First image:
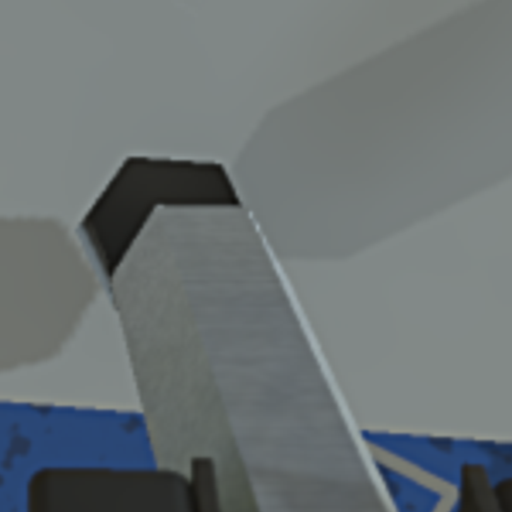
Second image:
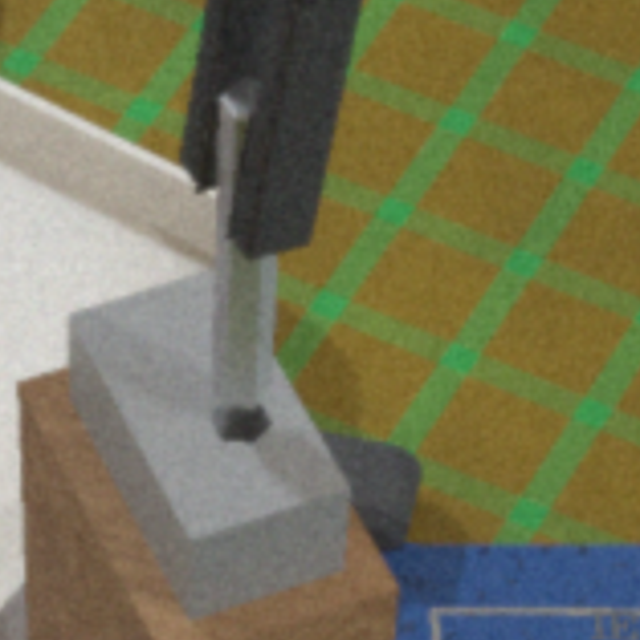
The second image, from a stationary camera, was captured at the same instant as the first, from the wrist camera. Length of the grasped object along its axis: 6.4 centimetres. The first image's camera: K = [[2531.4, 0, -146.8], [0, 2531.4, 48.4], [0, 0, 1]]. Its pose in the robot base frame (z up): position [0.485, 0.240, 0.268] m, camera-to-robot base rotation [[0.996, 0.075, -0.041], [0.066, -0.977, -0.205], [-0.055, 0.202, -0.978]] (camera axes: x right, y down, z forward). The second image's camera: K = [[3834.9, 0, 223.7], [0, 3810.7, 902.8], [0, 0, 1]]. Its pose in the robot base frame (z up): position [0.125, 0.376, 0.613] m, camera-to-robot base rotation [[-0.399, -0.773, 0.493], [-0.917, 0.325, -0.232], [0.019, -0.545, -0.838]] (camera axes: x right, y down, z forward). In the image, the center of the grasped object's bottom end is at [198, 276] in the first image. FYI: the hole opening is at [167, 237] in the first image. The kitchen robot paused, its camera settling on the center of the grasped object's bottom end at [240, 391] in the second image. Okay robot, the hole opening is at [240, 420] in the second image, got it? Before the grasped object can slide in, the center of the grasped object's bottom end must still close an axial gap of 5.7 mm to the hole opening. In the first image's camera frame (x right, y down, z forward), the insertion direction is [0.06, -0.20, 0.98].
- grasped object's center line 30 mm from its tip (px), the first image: [274, 489]
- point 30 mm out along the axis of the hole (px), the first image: [210, 415]
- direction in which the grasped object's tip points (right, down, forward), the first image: [0.02, -0.23, 0.97]
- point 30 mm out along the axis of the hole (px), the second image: [244, 297]
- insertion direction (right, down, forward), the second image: [-0.02, 0.55, 0.84]
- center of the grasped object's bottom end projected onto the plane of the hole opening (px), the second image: [240, 413]
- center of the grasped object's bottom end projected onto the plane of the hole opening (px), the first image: [190, 248]

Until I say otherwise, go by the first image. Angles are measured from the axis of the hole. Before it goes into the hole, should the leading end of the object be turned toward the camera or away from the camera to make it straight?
away

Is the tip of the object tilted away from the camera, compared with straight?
No

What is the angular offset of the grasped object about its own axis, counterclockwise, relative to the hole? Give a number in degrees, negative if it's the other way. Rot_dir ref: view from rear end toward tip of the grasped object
4

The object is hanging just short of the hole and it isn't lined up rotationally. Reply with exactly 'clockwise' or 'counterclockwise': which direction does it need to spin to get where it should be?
clockwise

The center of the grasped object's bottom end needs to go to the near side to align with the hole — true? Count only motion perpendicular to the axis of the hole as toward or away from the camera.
yes

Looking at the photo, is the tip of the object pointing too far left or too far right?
It's pointing too far left.
